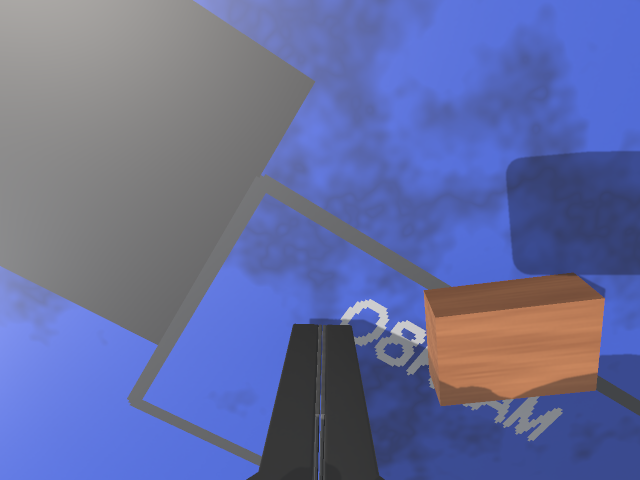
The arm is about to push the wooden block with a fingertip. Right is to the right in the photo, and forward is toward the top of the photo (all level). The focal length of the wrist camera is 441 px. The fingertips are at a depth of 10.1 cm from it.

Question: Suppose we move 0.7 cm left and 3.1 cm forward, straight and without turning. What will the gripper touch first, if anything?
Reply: Nothing
